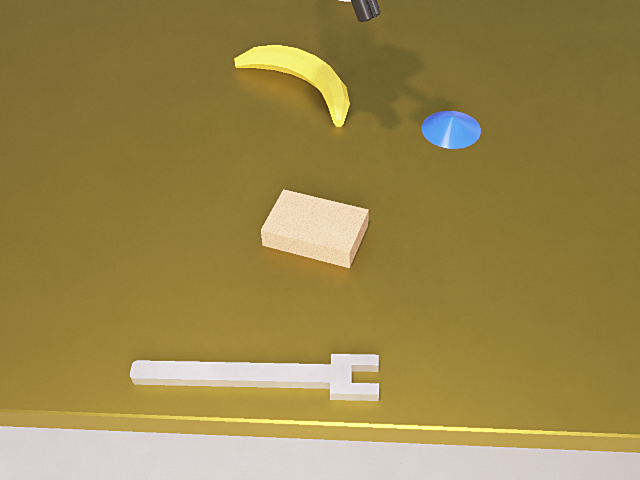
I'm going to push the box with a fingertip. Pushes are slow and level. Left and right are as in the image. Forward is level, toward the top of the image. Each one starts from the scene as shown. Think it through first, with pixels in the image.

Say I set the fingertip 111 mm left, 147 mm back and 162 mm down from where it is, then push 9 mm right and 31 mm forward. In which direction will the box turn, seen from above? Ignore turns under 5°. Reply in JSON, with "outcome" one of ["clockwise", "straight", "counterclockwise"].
Center of mass: (315, 227)
Path: (261, 248) to (271, 225)
Looking along the push, its line passes 43 mm left of the center of mass.
Pushing on the left turns it clockwise.
Answer: {"outcome": "clockwise"}

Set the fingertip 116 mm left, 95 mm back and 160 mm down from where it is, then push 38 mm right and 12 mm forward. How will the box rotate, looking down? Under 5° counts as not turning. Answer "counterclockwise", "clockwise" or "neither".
Center of mass: (315, 227)
Path: (258, 209) to (295, 200)
Looking along the push, its line passes 39 mm left of the center of mass.
Pushing on the left turns it clockwise.
Answer: clockwise
